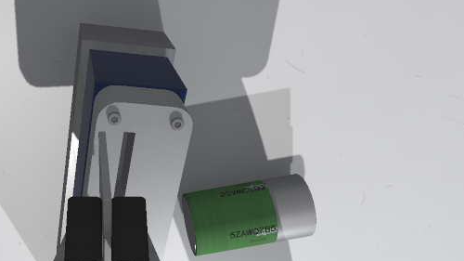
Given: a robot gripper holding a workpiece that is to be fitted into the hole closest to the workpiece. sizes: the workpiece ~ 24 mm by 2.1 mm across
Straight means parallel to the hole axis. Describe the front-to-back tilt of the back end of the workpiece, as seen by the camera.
Leaning away from the camera

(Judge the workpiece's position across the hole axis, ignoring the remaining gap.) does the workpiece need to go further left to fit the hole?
no

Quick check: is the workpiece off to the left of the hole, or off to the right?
It's off to the left.

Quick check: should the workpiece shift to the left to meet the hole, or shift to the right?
It should shift to the right.

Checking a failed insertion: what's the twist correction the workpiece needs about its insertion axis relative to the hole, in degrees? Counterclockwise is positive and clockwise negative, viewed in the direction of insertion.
-8°

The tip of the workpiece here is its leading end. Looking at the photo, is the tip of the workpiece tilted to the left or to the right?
To the right.

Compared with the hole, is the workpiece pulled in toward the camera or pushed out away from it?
Pulled in
